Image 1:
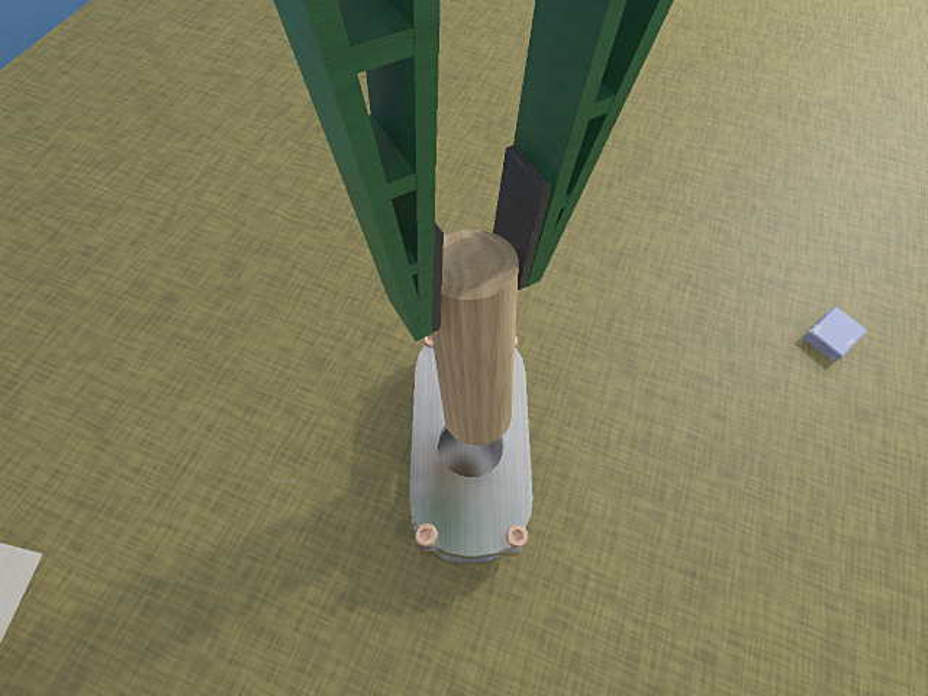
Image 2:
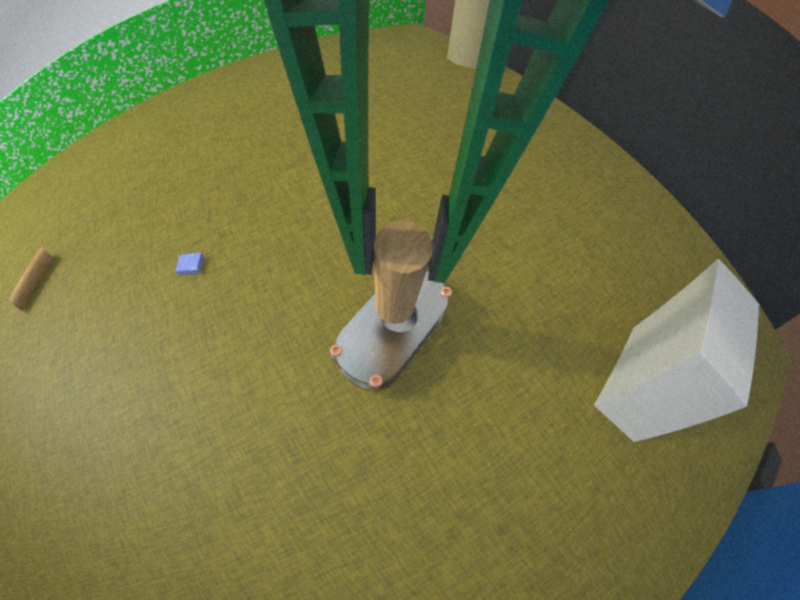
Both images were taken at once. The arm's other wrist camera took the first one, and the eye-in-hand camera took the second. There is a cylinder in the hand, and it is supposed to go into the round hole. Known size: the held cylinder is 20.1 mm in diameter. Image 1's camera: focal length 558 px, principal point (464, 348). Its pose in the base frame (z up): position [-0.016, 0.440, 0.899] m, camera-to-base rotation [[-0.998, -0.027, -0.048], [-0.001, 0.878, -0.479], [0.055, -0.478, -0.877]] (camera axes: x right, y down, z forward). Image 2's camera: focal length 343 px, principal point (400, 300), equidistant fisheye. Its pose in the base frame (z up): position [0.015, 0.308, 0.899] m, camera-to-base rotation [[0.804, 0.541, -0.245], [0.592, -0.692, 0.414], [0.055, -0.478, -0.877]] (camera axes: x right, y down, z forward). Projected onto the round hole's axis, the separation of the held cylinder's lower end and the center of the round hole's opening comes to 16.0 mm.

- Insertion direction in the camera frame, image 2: [-0.06, 0.48, 0.88]
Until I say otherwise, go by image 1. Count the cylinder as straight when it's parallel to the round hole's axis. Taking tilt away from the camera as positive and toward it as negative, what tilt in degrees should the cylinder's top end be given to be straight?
-6.1°
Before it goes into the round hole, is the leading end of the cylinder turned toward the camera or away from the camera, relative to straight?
toward
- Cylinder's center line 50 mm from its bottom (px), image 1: (472, 306)
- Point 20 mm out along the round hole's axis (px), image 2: (401, 297)
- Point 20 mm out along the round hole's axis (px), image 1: (475, 422)
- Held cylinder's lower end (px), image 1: (477, 414)
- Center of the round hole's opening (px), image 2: (399, 314)
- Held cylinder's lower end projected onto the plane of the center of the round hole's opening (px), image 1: (474, 433)
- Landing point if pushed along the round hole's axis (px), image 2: (393, 318)
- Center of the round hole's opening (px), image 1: (470, 444)
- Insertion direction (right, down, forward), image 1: [-0.06, 0.48, 0.88]
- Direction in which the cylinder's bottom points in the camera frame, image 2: [-0.06, 0.33, 0.94]
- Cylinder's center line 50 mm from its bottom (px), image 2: (400, 263)
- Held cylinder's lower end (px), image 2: (394, 304)
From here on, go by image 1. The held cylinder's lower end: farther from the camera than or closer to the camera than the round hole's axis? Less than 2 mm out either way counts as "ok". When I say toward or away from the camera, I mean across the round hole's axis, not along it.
Farther
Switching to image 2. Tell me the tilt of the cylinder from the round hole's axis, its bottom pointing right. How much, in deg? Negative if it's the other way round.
-1.2
